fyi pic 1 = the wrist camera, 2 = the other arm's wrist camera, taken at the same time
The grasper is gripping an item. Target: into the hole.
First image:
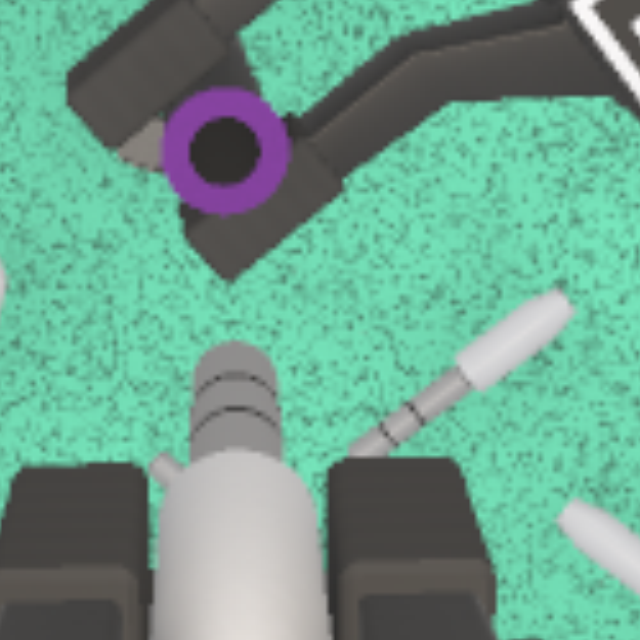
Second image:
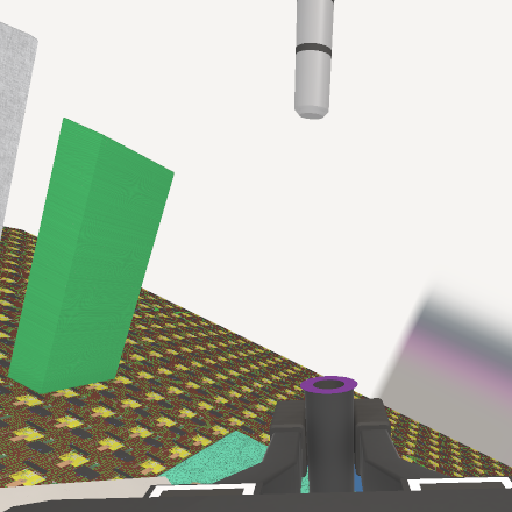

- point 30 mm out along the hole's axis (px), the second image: (324, 233)
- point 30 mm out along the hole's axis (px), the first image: (250, 240)
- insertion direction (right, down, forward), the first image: [-0.07, -0.42, 0.90]
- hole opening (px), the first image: (224, 152)

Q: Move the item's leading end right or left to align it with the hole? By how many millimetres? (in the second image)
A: right, 2 mm

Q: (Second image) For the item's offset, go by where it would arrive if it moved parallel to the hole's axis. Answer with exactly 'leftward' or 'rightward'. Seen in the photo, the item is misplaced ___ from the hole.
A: leftward
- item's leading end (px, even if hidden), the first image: (234, 378)
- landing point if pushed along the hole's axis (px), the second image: (320, 377)
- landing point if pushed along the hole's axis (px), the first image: (196, 200)
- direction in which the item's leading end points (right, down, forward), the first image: [-0.01, -0.38, 0.93]
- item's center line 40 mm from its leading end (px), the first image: (239, 588)
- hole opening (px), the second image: (328, 384)

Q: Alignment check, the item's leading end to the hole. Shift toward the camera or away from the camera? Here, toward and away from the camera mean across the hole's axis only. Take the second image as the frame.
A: toward

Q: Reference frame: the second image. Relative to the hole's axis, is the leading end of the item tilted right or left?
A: left
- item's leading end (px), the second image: (311, 116)
